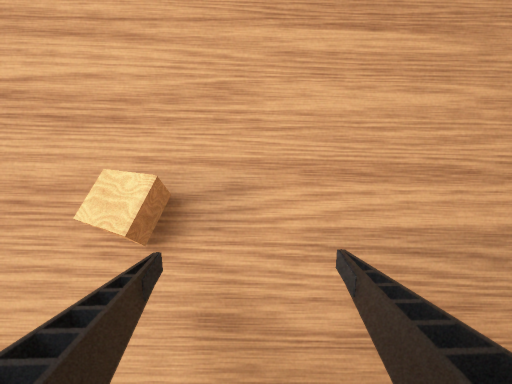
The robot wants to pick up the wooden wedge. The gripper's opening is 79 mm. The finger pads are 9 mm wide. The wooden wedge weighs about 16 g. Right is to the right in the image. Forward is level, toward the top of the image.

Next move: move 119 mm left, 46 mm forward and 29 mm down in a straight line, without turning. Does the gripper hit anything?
Yes.
